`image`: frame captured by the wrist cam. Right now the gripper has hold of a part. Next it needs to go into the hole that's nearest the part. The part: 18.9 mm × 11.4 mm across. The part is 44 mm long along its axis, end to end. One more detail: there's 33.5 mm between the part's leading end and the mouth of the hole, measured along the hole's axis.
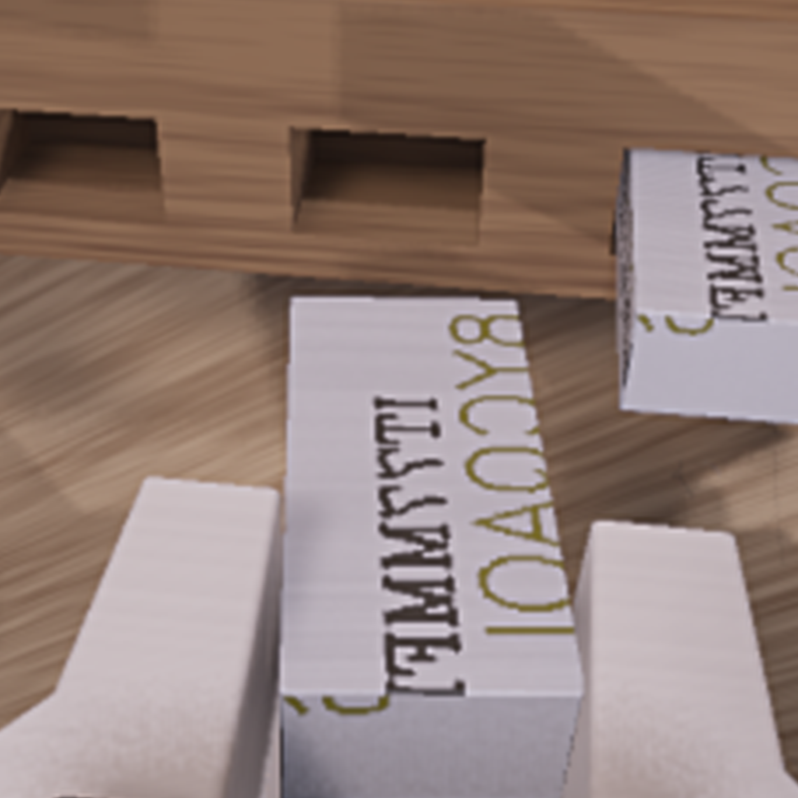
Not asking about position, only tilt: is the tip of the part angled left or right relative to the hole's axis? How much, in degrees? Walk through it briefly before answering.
Tip at (400, 352)
30 mm back along its center line: (416, 598)
If it were straight, that would be at (357, 604)
The difference has a component of 56.8 px right
At about 13.98 px/mm, that's 56.8 / 13.98 = 4.1 mm
Its back end leans asin(4.1 / 30) = 8° that way, so its tip points left
=> 8 degrees left
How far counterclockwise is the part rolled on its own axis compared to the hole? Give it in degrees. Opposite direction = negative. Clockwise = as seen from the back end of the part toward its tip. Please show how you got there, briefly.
Across its tip, its midline runs from (291, 350) to (508, 353)
Matched to the hole, that would run from (291, 353) to (508, 351)
So it's rolled about 2° clockwise
=> -2
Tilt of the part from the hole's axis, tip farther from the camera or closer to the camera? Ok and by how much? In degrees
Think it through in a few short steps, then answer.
Tip at (400, 352)
30 mm back along its center line: (416, 598)
If it were straight, that would be at (357, 604)
The difference has a component of 13.3 px closer to the camera
At about 9.52 px/mm, that's 13.3 / 9.52 = 1.4 mm
Its back end leans asin(1.4 / 30) = 3° that way, so its tip points farther from the camera
=> 3 degrees farther
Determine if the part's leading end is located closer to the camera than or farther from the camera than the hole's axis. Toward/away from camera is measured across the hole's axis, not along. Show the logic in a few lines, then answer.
Tip at (400, 352), hole at (385, 188)
Gap along the axis ≈ 33.5 mm
Pushed straight in, it lands at (432, 158)
Its miss has a component of 38.0 px closer to the camera
Scale that way ≈ 8.4 px/mm
Offset = 38.0 / 8.4 = 4.5 mm
=> Closer
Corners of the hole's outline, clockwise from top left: (288, 126), (485, 138), (478, 246), (292, 233)
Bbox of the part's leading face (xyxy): [291, 295, 514, 405]
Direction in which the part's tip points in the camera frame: [-0.02, -0.66, 0.75]
